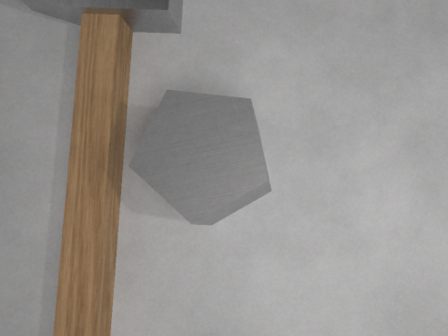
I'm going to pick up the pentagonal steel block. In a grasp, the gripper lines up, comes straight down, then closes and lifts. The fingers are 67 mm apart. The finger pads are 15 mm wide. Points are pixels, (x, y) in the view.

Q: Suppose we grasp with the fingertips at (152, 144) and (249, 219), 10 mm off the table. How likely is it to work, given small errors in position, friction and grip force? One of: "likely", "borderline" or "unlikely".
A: borderline
